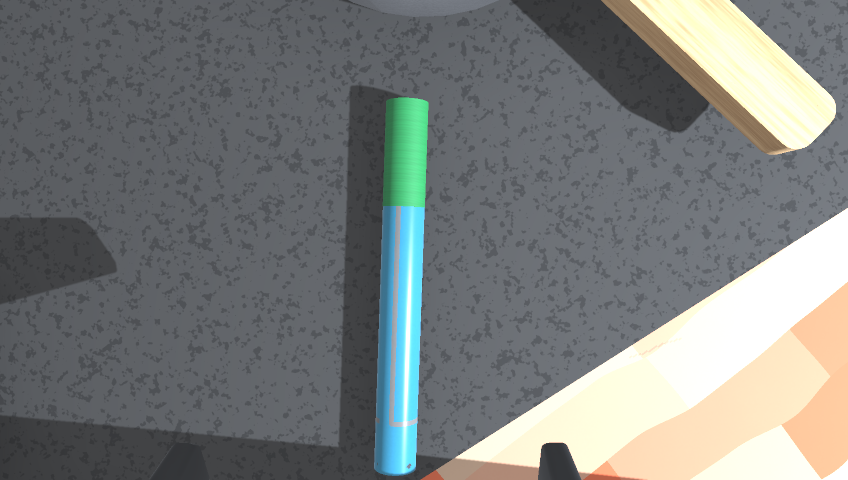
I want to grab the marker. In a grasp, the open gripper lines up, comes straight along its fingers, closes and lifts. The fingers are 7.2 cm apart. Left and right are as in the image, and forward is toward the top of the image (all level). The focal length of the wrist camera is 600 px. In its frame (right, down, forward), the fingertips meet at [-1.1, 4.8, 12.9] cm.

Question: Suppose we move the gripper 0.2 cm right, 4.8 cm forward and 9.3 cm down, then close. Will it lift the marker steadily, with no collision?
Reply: No.

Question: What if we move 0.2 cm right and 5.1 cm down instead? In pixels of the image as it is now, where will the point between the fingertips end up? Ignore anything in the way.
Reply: [398, 398]
